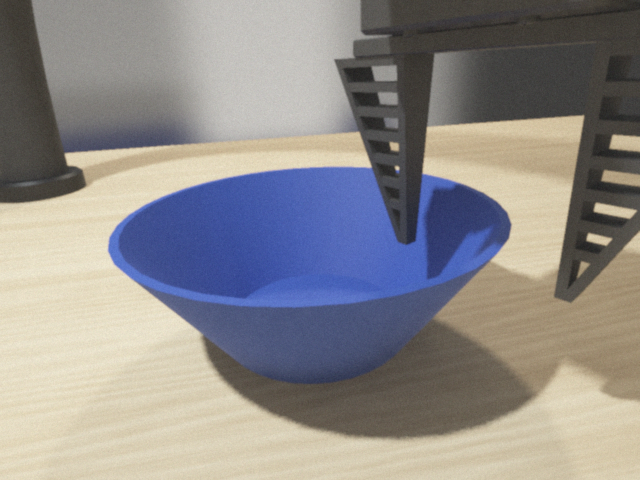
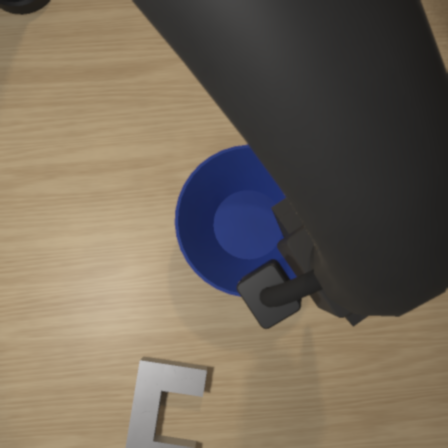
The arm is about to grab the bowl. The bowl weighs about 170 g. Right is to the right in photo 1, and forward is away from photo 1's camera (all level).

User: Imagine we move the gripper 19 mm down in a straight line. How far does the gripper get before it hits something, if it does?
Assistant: All the way
